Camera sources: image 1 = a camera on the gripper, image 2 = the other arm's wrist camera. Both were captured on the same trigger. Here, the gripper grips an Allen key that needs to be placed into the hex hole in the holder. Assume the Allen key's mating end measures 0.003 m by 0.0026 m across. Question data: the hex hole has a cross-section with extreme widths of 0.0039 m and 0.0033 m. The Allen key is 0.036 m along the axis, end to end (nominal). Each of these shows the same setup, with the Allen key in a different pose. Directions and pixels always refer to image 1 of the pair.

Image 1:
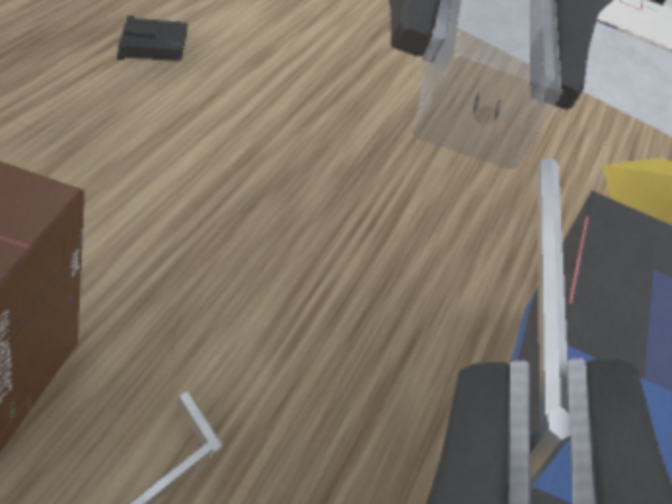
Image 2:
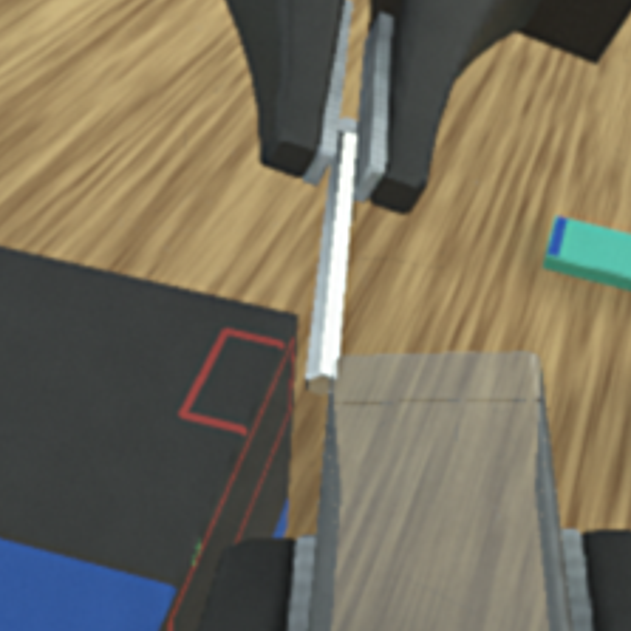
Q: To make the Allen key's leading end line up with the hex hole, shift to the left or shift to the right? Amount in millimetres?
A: 8.9 mm left
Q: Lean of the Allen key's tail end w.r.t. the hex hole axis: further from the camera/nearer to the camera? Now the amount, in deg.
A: 1° further
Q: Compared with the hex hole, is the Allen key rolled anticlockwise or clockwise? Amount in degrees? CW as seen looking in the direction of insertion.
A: 3° anticlockwise
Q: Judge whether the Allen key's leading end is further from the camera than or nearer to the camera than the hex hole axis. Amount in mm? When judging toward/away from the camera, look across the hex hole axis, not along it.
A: 4.9 mm further
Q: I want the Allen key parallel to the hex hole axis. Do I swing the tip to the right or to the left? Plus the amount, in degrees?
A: 0°
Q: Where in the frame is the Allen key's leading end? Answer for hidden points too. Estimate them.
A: (547, 164)
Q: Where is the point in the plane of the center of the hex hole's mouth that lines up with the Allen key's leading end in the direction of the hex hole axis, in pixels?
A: (547, 141)

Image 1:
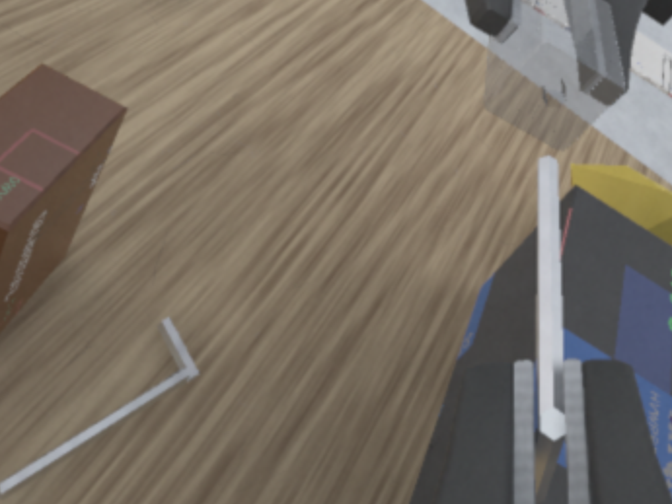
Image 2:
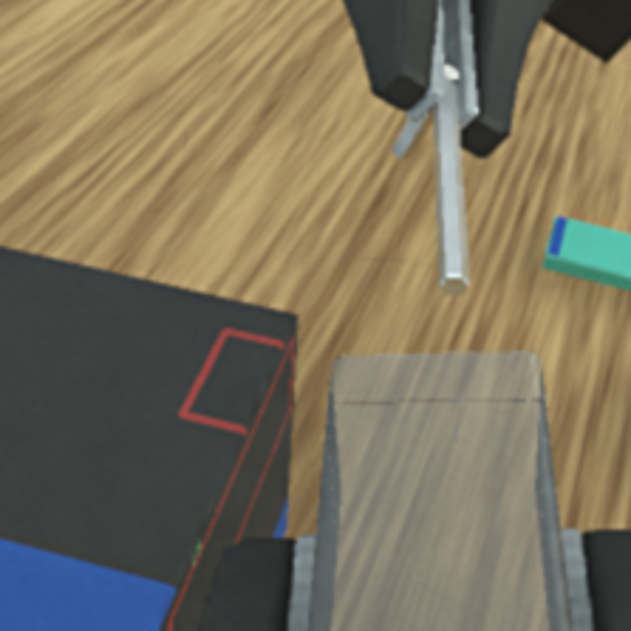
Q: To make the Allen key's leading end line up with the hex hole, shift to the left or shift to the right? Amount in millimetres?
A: 1.5 mm right
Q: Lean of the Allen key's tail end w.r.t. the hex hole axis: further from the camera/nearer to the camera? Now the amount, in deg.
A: 2° further
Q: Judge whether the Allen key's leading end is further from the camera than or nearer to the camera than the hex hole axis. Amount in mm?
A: 1.1 mm nearer
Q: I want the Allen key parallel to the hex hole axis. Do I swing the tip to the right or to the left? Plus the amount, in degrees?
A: 1° left
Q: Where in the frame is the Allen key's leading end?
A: (547, 162)
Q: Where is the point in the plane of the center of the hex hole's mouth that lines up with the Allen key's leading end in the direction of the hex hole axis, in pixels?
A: (544, 94)

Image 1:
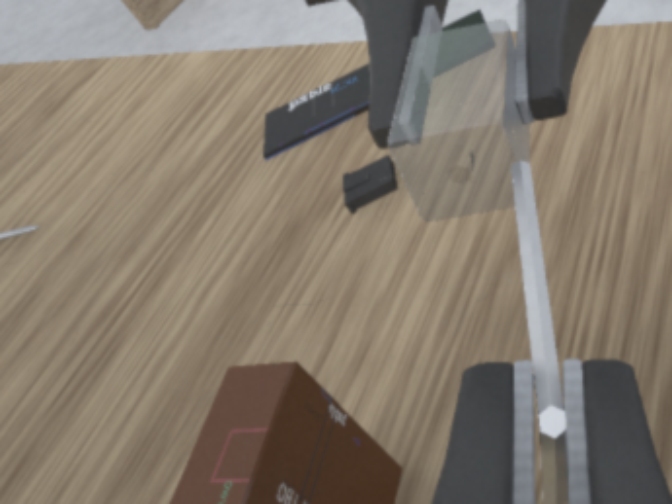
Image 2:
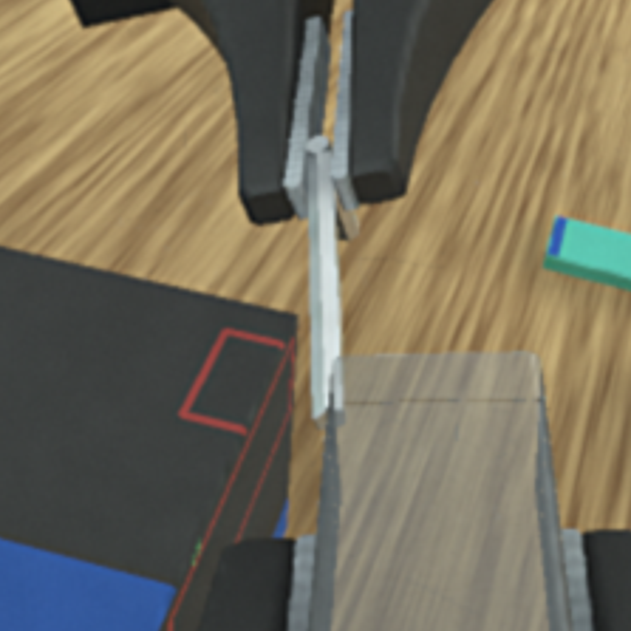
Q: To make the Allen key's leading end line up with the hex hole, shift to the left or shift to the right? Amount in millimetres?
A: 8.6 mm left
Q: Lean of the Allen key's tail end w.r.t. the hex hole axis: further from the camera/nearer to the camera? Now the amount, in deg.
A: 1° nearer
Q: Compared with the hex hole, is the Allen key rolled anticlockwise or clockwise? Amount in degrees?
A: 12° clockwise
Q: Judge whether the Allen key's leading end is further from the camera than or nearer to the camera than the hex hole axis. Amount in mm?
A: 2.7 mm nearer
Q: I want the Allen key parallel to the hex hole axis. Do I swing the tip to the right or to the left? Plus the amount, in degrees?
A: 6° right
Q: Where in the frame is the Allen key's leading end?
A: (520, 167)
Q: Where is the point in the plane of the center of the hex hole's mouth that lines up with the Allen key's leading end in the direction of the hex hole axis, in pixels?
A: (520, 164)

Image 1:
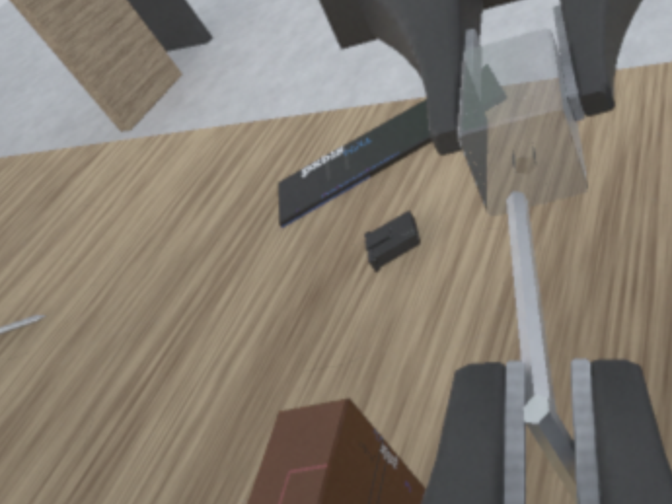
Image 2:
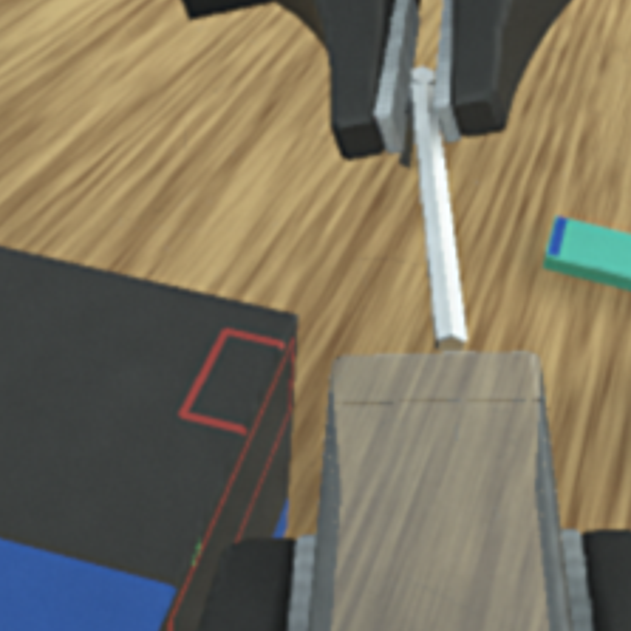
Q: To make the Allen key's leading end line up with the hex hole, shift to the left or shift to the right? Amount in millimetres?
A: 1.4 mm right
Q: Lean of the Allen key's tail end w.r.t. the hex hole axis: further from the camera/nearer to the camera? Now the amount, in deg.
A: 6° nearer
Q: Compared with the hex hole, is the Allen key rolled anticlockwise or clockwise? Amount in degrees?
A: 8° anticlockwise
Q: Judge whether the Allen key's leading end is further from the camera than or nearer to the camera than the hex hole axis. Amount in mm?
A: 0.1 mm nearer
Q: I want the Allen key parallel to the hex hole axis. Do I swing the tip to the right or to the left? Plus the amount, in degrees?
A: 3° right
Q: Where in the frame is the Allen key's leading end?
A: (516, 199)
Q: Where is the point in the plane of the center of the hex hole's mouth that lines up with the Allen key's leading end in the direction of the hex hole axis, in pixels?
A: (515, 165)

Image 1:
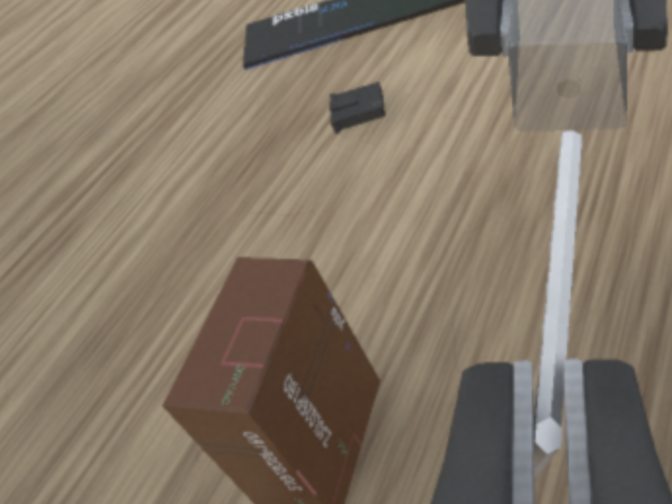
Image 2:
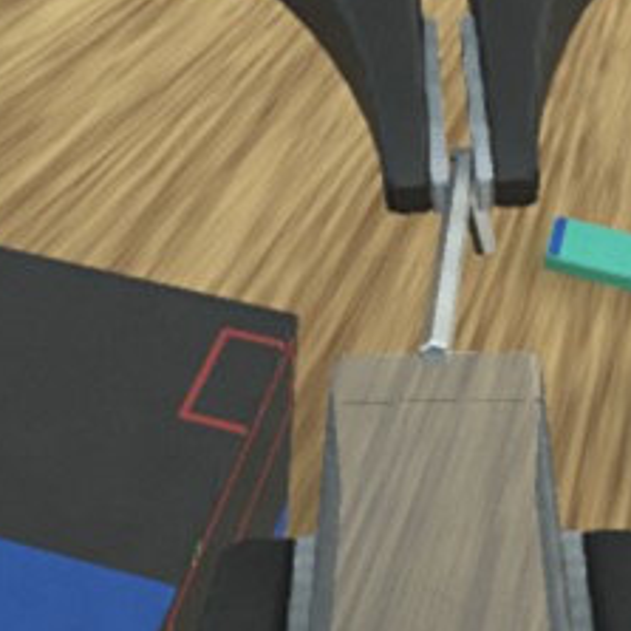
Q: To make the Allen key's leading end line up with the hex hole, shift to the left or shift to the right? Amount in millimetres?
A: 0.1 mm left
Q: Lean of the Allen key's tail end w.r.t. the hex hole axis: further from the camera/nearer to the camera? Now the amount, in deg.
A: 11° further
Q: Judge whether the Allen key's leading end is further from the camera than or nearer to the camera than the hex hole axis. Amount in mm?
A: 1.3 mm further
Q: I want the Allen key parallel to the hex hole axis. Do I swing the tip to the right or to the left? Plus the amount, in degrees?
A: 6° left
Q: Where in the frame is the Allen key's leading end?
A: (571, 135)
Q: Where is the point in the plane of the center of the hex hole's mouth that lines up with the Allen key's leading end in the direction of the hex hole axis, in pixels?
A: (569, 95)
